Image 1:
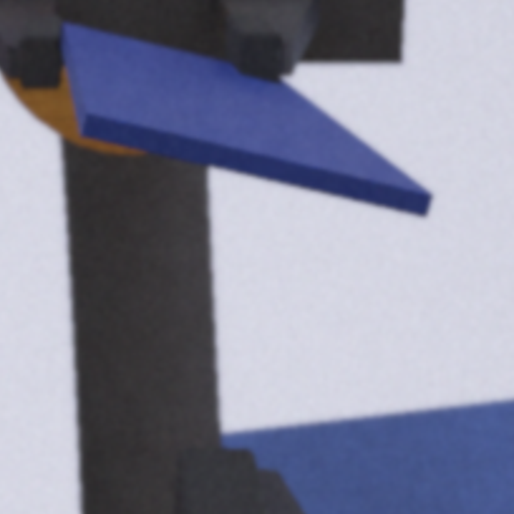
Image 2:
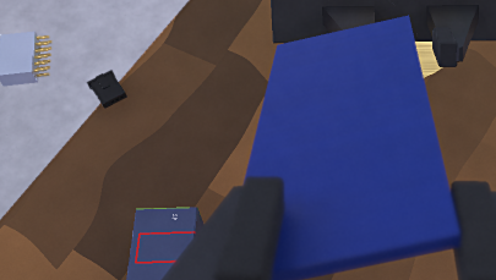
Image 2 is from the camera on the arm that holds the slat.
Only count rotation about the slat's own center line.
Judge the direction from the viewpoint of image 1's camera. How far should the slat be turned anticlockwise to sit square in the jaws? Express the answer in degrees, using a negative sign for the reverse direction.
14
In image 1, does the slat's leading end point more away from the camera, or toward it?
Toward
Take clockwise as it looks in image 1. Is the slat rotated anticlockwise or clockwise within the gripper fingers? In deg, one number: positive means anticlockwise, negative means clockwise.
-14
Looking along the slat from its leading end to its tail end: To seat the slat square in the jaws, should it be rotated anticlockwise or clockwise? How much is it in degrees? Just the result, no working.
Anticlockwise, 14°
